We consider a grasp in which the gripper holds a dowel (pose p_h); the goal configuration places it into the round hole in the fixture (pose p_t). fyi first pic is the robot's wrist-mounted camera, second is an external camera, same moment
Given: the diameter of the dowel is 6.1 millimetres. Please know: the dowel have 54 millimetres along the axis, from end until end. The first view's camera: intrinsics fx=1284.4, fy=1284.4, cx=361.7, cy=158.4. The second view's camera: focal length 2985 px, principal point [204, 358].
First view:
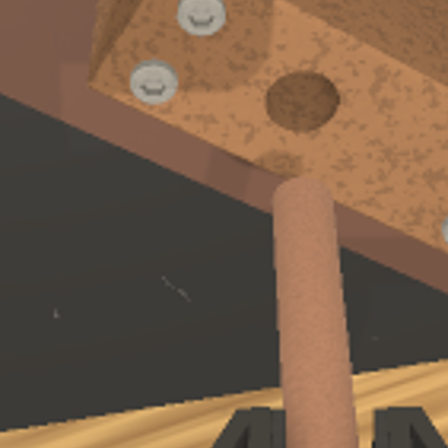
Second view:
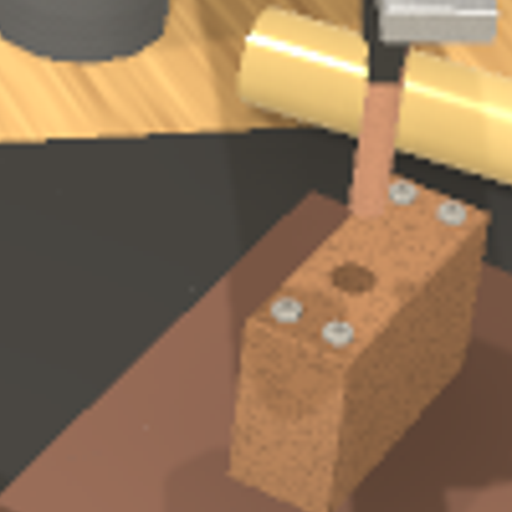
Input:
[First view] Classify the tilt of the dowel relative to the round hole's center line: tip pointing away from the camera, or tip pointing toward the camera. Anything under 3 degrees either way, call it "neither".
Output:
neither
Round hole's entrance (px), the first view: [302, 101]
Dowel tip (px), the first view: [302, 200]
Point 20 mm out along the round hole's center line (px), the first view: [313, 218]
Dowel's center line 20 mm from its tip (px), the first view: [313, 344]
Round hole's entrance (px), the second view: [353, 278]
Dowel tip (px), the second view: [366, 207]
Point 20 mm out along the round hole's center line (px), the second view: [365, 187]
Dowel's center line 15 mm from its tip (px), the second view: [377, 137]
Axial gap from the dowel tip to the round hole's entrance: 16.4 mm
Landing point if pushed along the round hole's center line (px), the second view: [356, 282]
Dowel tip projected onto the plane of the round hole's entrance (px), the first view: [294, 106]
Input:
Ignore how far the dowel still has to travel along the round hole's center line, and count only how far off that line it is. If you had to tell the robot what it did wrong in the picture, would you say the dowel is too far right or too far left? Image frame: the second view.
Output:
I'd say it's too far right.
